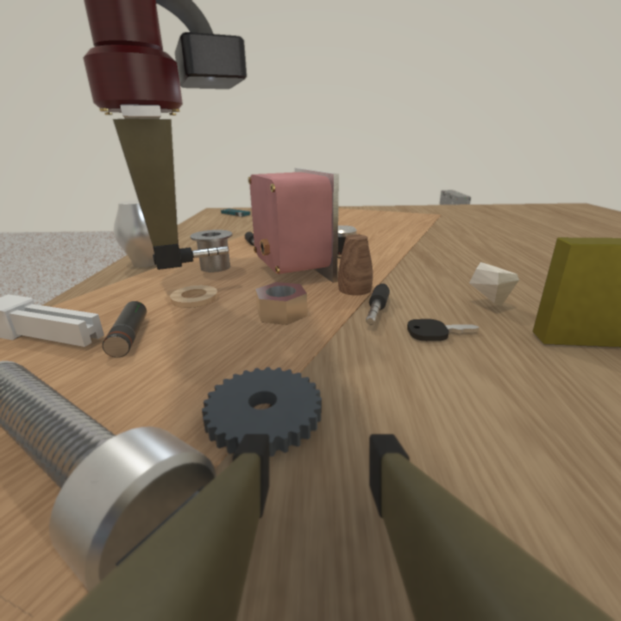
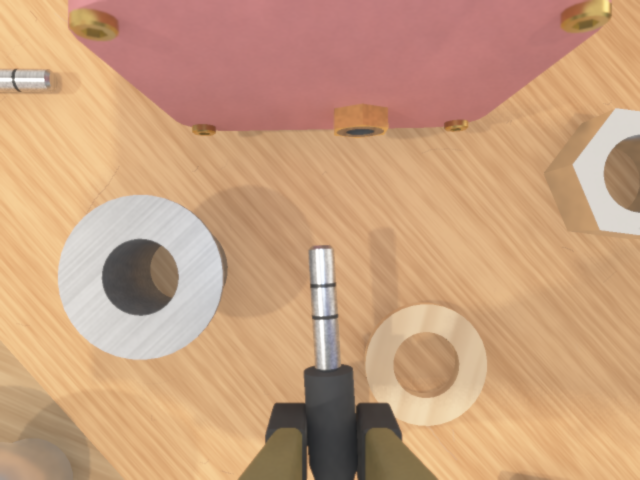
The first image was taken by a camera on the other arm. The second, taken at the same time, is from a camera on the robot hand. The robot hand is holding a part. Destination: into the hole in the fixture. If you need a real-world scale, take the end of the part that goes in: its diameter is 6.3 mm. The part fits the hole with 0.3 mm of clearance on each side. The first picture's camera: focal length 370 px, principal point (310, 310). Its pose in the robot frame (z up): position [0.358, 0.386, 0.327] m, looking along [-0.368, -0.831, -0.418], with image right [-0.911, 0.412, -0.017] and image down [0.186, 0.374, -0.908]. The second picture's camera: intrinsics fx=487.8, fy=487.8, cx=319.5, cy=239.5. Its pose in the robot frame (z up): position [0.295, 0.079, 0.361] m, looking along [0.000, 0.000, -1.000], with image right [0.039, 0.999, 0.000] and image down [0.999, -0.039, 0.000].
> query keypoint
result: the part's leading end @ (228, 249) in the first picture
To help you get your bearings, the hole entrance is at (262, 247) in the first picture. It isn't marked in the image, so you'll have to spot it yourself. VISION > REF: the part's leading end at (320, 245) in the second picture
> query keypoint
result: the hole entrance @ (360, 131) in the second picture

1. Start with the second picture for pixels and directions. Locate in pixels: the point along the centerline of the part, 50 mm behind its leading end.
(333, 453)
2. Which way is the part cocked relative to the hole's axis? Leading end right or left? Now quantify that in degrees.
Left, 2°
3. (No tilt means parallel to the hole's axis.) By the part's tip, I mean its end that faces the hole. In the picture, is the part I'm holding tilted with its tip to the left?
Yes
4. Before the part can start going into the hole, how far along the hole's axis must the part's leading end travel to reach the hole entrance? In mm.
26.8 mm
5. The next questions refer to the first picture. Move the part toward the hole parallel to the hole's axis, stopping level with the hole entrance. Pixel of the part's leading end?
(259, 245)
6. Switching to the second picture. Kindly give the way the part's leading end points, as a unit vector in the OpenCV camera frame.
[-0.06, -1.00, 0.00]
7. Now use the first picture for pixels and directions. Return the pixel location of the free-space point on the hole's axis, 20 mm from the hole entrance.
(238, 250)
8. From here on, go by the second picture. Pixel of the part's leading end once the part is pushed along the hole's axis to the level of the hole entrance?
(318, 133)
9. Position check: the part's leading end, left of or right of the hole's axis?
Left
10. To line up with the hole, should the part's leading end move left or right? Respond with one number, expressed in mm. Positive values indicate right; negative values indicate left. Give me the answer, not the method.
9.9
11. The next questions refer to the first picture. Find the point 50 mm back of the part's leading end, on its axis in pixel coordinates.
(165, 257)
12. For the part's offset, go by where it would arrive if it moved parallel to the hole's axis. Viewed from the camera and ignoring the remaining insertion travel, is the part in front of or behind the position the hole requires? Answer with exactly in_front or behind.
behind
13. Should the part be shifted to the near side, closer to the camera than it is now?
Yes
